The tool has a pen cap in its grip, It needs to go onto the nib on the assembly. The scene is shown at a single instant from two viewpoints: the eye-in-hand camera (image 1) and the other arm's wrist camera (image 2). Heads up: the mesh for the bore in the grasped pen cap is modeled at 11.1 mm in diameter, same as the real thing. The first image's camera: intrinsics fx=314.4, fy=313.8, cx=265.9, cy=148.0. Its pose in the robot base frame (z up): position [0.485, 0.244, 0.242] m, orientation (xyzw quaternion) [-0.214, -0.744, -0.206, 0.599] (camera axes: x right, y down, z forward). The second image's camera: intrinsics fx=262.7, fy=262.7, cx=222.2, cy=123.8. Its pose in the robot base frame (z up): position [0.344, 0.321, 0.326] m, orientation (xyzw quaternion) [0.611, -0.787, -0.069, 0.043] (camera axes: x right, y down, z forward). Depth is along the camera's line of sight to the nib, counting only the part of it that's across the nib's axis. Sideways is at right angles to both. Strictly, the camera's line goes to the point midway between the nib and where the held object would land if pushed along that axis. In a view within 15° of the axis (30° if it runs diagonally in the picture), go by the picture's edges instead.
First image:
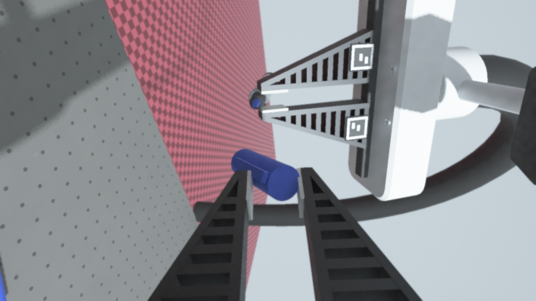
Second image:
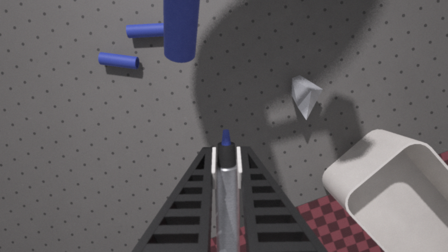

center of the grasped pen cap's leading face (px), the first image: (244, 162)
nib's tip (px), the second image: (225, 130)

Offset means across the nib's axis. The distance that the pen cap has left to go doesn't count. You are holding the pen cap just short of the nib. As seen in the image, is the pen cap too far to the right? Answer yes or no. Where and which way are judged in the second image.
No
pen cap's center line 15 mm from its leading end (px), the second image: (180, 23)
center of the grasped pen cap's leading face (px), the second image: (179, 54)
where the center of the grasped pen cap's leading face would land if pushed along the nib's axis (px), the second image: (184, 130)
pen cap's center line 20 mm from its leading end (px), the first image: (260, 170)
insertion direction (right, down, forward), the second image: [0.02, 0.97, 0.26]
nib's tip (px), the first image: (254, 105)
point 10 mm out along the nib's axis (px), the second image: (225, 110)
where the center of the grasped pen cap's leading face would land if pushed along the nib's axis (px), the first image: (254, 138)
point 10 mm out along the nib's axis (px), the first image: (252, 109)
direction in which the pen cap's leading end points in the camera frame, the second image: [-0.15, 0.67, 0.72]

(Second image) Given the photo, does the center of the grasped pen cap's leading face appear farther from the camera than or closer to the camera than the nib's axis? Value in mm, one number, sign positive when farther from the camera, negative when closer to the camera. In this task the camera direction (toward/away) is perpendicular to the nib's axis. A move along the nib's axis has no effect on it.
3

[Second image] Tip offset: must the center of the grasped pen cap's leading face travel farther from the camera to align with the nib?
no

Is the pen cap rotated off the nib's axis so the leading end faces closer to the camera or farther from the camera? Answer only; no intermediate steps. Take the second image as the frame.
farther

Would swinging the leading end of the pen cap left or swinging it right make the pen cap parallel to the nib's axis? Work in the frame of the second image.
right

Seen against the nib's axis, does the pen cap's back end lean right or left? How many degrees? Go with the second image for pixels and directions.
7 degrees right
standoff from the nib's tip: 37 mm
